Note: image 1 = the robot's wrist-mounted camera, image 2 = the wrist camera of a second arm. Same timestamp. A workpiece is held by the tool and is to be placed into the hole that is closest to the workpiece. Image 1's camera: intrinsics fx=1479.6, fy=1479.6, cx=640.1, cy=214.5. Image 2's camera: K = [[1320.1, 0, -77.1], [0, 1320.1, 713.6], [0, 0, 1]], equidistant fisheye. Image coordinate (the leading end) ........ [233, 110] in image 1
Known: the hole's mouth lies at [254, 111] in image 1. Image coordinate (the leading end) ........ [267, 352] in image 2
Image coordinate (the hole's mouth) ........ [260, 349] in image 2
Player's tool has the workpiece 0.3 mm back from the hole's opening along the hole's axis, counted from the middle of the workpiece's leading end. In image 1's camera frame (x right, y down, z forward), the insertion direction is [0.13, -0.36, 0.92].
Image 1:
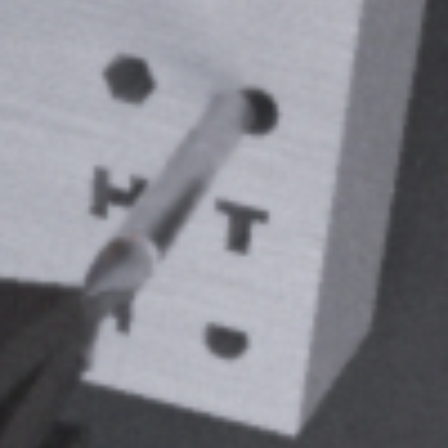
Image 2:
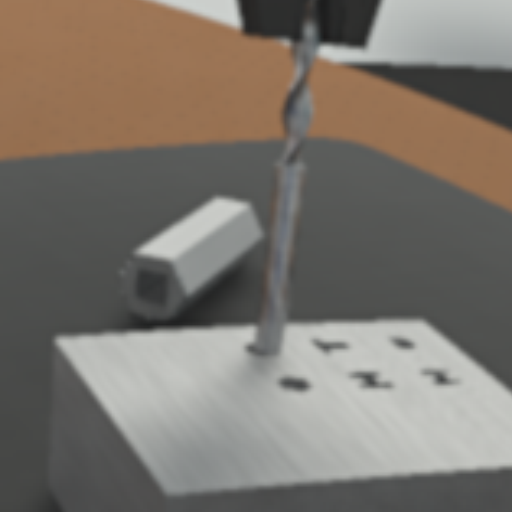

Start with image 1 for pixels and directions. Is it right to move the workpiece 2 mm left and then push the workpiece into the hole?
Not yet. That move goes the wrong way. Tilt the workpiece's tail end 6° left and 6° toward the top of the picture, pivoting on its leading end. Move the workpiece 2 mm right. Then slide it straight in.

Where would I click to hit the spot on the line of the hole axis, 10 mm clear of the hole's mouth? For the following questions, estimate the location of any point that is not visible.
[210, 147]

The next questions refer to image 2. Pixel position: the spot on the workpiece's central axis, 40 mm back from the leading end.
[301, 73]

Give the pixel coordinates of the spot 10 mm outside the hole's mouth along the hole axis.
[267, 284]

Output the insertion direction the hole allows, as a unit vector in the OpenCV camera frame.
[0.01, 0.77, 0.63]

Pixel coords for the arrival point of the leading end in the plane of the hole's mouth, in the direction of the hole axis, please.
[266, 354]

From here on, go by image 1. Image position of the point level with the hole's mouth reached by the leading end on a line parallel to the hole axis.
[234, 109]
